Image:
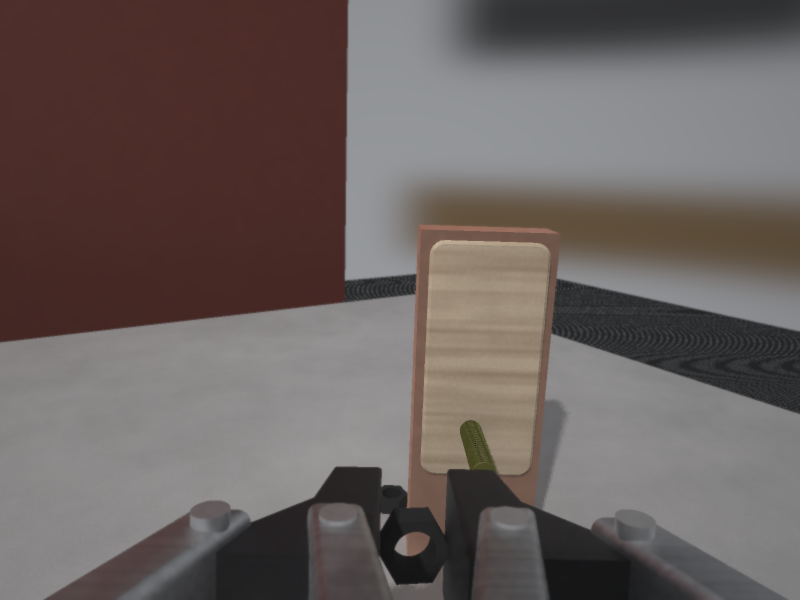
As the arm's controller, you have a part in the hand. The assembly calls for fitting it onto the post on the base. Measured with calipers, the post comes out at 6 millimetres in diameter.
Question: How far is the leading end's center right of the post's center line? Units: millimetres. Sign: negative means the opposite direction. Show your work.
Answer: Leading end at (410, 536), post at (483, 473)
Gap along the axis ≈ 37.9 mm
Pushed straight on, it lands at (404, 428)
Its miss has a component of 69.5 px left
Scale that way ≈ 4.36 px/mm
Offset = 69.5 / 4.36 = 15.9 mm
Final answer: -15.9

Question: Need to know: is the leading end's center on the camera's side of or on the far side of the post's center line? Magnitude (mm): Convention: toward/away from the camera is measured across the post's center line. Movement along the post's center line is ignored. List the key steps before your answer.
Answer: Leading end at (410, 536), post at (483, 473)
Gap along the axis ≈ 37.9 mm
Pushed straight on, it lands at (404, 428)
Its miss has a component of 58.9 px towards the camera
Scale that way ≈ 3.98 px/mm
Offset = 58.9 / 3.98 = 14.8 mm
Final answer: camera's side, 14.8 mm
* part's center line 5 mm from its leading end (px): (415, 552)
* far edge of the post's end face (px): (485, 484)
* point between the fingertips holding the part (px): (412, 531)
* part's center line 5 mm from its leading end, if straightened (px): (411, 557)
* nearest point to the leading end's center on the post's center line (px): (522, 596)
